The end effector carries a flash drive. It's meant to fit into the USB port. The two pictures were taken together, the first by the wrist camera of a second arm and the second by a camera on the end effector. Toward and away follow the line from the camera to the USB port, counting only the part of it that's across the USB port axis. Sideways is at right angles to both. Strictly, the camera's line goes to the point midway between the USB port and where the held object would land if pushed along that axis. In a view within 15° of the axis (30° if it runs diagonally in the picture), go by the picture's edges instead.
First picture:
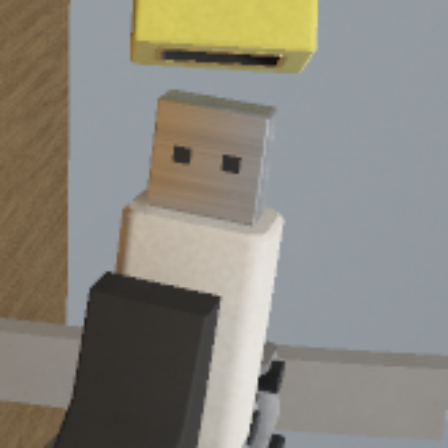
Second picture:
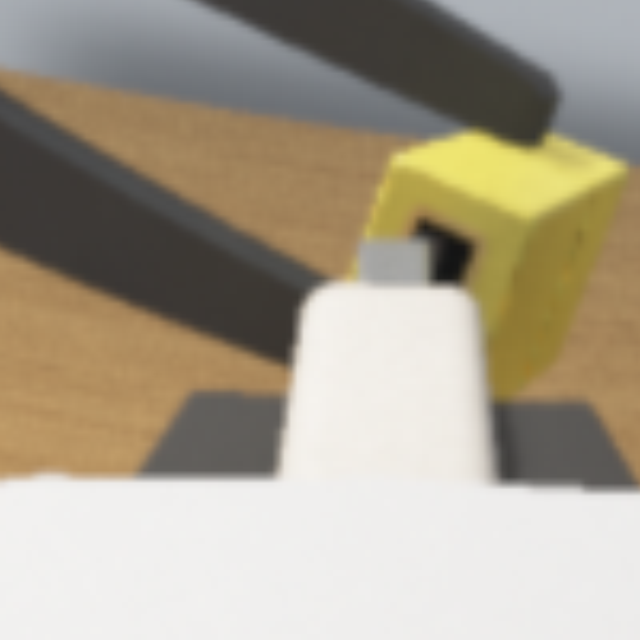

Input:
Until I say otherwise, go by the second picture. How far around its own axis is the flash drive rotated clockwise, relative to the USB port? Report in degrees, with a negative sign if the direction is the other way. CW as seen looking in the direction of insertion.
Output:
-16

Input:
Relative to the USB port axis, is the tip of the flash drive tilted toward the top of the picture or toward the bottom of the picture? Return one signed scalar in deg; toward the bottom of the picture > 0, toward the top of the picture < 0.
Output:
-22

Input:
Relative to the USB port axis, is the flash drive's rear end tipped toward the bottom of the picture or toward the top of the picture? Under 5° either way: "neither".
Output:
Down

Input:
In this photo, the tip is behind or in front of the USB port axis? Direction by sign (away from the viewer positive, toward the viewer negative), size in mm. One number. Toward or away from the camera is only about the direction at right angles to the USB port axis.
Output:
-0.1

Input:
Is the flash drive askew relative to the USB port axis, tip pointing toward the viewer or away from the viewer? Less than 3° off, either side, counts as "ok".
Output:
Away

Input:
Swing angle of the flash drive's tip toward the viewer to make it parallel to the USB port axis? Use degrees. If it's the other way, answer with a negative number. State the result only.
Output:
15
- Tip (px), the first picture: [218, 102]
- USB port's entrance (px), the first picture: [220, 58]
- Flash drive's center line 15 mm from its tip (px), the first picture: [201, 236]
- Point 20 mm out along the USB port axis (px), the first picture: [209, 248]
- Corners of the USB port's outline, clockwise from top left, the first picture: [162, 49], [280, 56], [275, 66], [161, 59]
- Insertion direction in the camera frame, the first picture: [0.08, -0.95, 0.31]
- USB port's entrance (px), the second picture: [420, 304]
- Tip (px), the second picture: [392, 318]
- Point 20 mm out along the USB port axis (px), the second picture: [281, 376]
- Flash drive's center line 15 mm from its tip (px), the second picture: [389, 426]
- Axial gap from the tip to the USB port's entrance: 4.7 mm
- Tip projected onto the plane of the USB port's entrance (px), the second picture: [420, 303]
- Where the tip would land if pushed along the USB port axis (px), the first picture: [220, 58]
